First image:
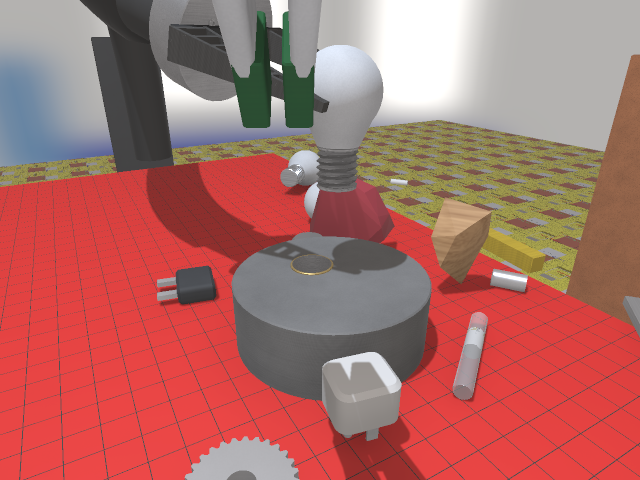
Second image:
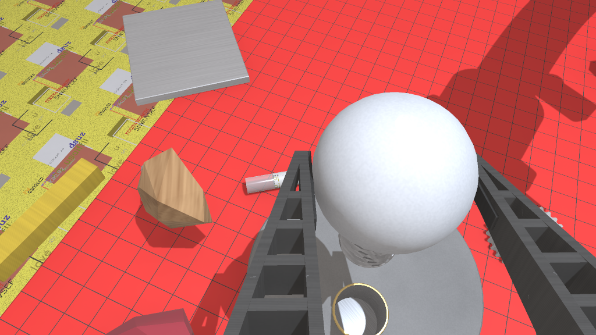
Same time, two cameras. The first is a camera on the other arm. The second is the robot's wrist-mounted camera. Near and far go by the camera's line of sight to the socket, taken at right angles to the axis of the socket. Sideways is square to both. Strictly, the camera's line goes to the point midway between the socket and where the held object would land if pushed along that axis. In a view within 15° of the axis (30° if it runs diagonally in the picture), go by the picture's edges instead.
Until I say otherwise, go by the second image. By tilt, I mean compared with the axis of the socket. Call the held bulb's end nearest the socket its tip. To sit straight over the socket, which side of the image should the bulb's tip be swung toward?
Left
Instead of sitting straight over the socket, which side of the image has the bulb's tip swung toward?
Right
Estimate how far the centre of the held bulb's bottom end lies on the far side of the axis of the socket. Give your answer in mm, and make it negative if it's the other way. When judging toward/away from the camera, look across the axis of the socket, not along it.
11.2
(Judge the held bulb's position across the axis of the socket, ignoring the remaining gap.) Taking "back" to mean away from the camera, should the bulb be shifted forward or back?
forward
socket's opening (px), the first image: (311, 263)
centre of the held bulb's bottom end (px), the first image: (336, 187)
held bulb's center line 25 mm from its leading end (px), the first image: (337, 147)
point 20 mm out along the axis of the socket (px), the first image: (311, 237)
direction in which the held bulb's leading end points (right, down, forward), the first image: [-0.01, 0.92, 0.38]
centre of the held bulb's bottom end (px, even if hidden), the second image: (367, 240)
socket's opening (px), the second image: (360, 310)
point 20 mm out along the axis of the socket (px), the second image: (367, 300)
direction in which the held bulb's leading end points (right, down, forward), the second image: [0.01, 0.52, 0.85]
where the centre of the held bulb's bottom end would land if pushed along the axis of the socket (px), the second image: (349, 280)
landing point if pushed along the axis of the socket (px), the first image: (335, 267)
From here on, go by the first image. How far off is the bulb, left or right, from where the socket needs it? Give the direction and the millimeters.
15.9 mm right
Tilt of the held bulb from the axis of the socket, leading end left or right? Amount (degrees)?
1.0 degrees left
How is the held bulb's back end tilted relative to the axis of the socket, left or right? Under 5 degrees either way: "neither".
neither
